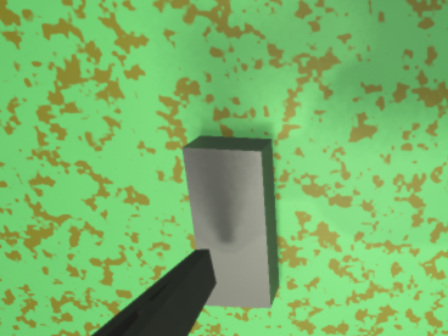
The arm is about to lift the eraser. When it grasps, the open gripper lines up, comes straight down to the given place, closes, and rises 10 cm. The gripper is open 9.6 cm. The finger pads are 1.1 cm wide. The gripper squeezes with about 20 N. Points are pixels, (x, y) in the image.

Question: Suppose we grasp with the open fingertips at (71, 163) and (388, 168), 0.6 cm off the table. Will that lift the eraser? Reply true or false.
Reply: true
